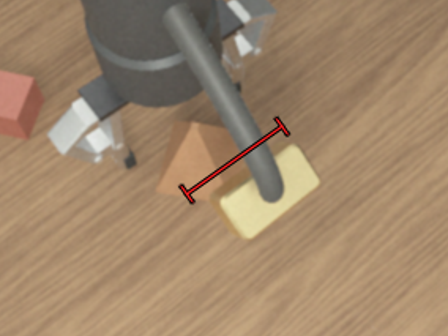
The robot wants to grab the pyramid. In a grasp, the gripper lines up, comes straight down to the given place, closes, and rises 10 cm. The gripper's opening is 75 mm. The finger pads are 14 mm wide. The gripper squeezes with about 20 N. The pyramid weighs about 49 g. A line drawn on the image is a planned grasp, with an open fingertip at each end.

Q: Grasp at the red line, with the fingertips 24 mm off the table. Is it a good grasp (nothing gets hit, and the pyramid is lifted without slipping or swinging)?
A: No.
